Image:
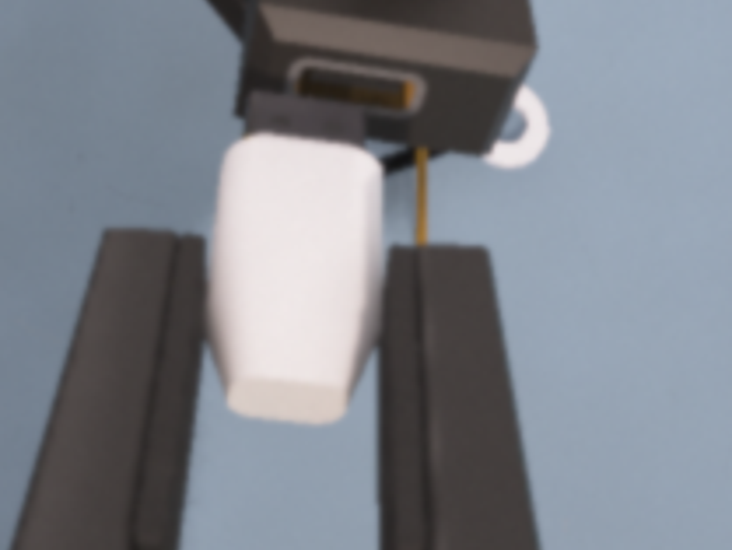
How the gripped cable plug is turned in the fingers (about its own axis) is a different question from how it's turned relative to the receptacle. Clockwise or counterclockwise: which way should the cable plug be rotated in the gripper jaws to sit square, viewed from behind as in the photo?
Counterclockwise
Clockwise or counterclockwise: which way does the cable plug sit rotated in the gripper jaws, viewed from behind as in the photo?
Clockwise
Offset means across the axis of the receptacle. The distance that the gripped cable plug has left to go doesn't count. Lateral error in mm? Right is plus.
-5.1 mm
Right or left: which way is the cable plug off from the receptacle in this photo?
It's off to the left.
